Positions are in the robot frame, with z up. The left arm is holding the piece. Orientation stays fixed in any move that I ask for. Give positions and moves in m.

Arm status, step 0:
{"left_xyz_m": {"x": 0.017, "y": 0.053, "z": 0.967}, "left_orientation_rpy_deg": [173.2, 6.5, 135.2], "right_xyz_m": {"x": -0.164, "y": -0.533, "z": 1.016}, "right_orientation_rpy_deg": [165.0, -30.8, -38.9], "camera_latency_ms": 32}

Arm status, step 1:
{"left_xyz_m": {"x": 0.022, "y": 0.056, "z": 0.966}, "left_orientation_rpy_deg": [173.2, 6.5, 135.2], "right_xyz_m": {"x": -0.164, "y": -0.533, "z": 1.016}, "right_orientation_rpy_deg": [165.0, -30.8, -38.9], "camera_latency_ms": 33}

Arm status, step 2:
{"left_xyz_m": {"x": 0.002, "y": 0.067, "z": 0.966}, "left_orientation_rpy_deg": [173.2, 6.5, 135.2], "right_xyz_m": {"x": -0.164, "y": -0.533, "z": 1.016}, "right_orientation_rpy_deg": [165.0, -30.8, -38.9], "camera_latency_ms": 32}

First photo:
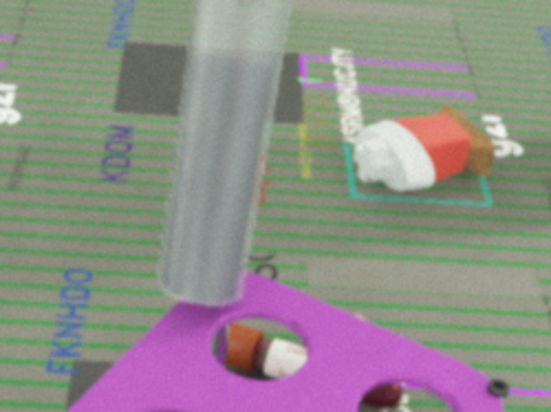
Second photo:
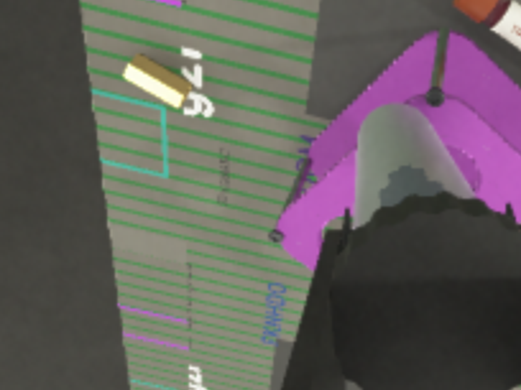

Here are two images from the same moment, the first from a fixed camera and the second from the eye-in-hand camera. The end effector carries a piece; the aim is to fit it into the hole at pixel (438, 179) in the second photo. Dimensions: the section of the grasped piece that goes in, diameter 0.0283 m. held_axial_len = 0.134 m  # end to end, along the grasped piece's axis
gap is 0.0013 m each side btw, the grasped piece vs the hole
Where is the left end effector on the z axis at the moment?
0.966 m

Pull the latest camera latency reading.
32 ms
